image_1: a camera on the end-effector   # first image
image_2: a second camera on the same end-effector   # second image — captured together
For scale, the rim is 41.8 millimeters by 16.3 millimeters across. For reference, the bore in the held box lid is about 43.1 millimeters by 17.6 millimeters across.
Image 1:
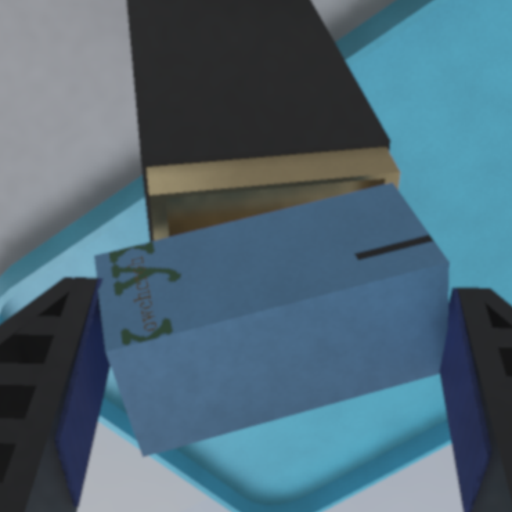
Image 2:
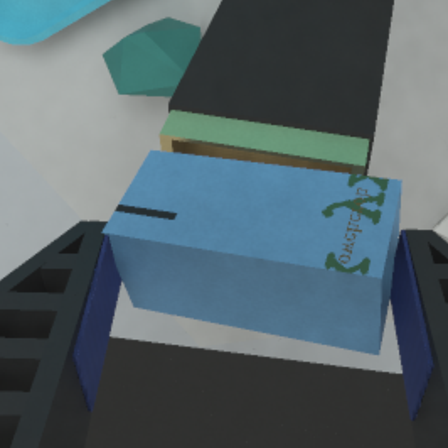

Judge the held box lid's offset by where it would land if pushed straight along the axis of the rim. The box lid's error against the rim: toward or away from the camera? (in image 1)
Away

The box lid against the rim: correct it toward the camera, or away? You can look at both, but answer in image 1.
toward the camera

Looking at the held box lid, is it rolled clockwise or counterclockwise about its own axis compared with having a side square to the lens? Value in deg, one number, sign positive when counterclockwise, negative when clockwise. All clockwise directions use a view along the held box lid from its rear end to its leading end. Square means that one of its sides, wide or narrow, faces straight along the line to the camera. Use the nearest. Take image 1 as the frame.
-9

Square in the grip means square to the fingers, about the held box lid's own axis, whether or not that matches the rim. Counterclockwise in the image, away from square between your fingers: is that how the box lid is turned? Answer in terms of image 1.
Yes

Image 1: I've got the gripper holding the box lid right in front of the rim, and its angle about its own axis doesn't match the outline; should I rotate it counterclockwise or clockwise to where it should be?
Rotate it 7° clockwise.

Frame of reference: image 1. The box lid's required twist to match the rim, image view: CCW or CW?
CW

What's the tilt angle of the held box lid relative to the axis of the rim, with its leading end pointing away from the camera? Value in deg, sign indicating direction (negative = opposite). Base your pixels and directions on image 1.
1
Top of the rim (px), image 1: (277, 223)
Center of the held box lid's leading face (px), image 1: (255, 271)
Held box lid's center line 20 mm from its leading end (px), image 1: (288, 355)
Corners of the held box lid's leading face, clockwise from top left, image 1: (93, 254), (392, 181), (394, 286), (127, 356)
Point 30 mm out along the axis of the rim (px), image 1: (315, 348)
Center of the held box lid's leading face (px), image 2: (275, 204)
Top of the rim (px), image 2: (259, 179)
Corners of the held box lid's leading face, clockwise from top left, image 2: (151, 148), (402, 178), (397, 259), (174, 225)
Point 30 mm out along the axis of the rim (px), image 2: (222, 295)
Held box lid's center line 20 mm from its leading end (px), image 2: (244, 287)
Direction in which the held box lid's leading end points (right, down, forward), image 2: [0.29, -0.71, 0.65]
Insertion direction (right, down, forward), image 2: [0.22, -0.69, 0.69]
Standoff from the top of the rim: 8.9 mm
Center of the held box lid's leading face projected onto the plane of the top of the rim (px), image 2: (284, 174)
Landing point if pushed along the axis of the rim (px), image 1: (247, 238)
